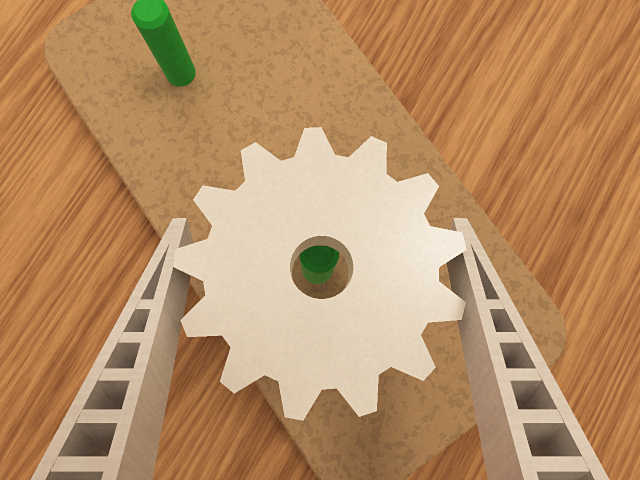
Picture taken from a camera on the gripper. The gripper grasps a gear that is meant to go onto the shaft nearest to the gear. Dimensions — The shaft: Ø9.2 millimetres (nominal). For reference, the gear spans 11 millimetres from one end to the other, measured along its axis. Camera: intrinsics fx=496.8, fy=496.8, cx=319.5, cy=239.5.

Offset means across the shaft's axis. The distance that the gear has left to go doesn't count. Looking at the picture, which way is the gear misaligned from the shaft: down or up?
Down

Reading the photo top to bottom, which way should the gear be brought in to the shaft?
Toward the top
